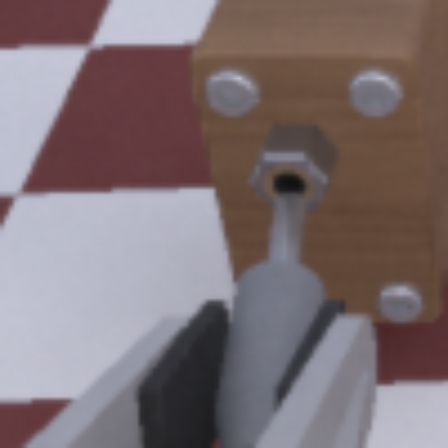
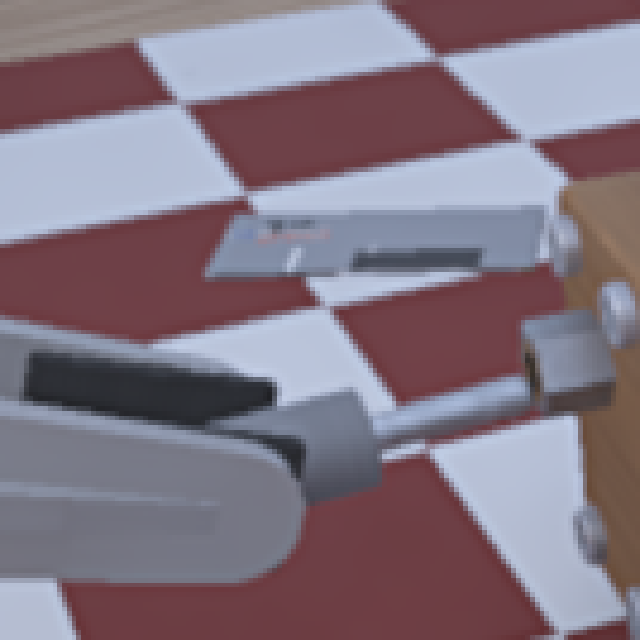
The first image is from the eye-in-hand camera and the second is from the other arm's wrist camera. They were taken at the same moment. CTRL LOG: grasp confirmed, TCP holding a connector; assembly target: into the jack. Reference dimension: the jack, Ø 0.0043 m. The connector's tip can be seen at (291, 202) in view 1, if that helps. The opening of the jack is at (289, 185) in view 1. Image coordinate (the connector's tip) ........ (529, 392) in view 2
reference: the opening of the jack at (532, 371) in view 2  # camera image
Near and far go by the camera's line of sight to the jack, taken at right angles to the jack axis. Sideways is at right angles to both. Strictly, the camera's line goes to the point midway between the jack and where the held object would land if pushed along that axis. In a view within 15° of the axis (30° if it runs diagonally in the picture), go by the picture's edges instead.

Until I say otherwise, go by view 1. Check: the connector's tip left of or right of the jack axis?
right
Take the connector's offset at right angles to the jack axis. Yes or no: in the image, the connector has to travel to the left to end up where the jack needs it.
Yes
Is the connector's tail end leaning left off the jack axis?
no
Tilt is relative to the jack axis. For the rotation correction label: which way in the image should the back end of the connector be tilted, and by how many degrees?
Left, 6°
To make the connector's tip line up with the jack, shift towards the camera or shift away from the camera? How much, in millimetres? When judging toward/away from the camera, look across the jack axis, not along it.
towards, 2.1 mm
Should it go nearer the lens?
Yes
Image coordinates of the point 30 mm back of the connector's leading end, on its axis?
(271, 365)
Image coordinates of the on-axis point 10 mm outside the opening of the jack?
(273, 234)
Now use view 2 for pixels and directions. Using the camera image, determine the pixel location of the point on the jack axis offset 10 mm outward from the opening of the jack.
(438, 390)
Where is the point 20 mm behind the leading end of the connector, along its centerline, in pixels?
(345, 442)
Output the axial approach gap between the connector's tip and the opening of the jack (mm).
0.5 mm
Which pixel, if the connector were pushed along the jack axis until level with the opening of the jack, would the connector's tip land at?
(534, 391)
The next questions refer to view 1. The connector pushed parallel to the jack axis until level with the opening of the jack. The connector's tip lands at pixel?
(292, 199)
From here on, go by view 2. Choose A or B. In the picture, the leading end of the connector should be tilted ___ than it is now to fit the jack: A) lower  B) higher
A
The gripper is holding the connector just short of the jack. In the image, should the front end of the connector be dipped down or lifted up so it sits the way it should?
down
